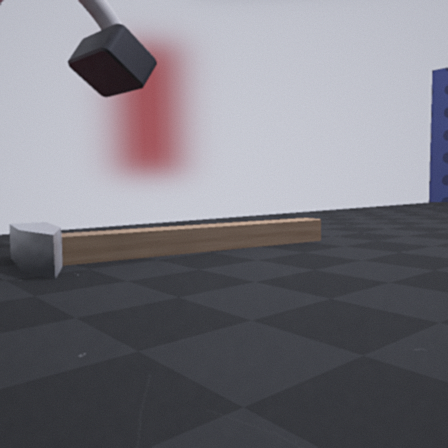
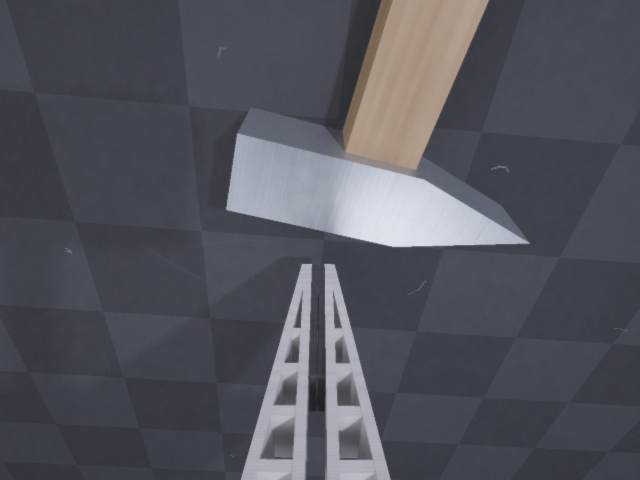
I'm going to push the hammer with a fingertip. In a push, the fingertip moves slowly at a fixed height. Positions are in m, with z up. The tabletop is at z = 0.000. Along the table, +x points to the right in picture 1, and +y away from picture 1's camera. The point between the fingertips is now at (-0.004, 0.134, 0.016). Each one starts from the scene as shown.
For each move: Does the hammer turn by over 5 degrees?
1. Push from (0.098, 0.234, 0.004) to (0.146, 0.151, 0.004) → Yes
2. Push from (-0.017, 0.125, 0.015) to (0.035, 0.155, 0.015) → No
